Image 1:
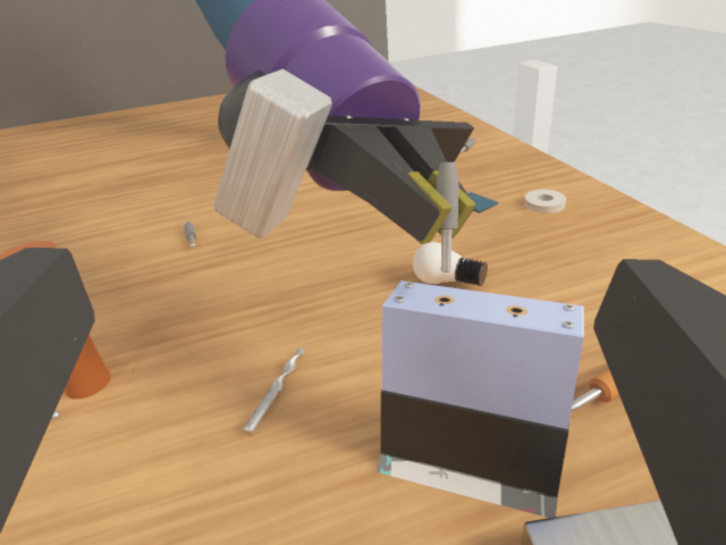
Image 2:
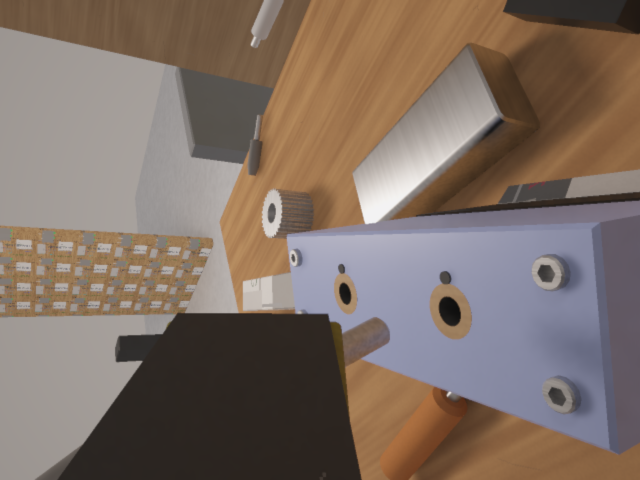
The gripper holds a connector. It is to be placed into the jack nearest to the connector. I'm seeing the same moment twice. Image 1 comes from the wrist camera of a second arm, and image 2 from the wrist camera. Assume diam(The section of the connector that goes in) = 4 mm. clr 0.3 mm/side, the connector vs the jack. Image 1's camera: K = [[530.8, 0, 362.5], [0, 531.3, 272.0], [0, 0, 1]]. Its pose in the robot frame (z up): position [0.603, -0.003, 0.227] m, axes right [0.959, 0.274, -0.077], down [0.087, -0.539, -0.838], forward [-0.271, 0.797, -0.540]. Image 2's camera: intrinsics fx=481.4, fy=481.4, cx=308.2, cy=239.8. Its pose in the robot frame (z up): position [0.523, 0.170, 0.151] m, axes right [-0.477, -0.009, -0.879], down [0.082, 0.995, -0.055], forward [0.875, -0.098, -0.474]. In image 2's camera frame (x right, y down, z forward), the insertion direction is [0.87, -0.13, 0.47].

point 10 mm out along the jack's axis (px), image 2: (396,325)
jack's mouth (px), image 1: (444,299)
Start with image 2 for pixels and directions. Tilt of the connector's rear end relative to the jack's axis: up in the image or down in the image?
down
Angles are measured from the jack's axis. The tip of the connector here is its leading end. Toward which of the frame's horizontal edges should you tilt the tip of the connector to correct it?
Toward the bottom edge
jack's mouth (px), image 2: (449,311)
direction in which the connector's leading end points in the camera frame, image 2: [0.80, -0.30, 0.51]
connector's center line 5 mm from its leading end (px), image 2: (355,343)
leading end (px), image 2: (382,329)
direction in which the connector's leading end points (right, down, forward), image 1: [0.02, 0.98, 0.21]
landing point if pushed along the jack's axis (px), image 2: (449,311)
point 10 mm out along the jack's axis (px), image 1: (445,277)
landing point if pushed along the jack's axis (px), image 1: (444,299)
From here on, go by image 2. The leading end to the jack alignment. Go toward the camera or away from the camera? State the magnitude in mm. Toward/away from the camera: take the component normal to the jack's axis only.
0.0 mm
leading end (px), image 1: (445,271)
